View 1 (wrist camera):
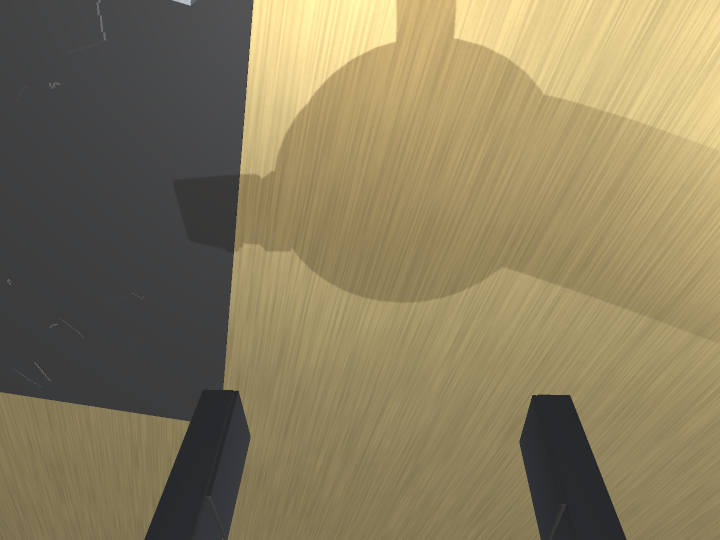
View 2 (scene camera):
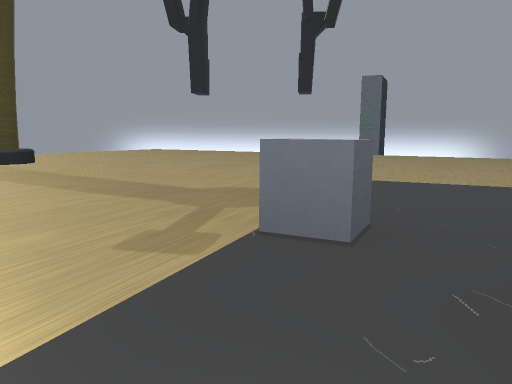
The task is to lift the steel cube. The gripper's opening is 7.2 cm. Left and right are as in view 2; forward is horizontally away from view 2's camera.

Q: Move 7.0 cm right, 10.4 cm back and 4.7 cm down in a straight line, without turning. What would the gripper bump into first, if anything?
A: The steel cube
